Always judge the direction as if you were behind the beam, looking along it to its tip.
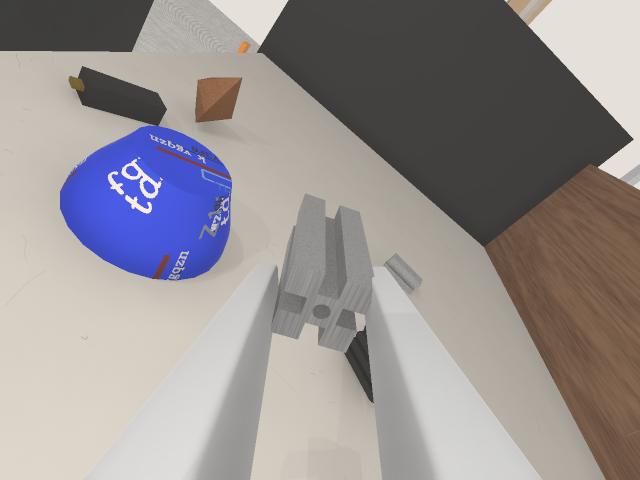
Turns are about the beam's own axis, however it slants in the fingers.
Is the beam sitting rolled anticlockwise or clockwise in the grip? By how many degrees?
clockwise, 18°
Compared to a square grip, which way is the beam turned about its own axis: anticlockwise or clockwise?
clockwise
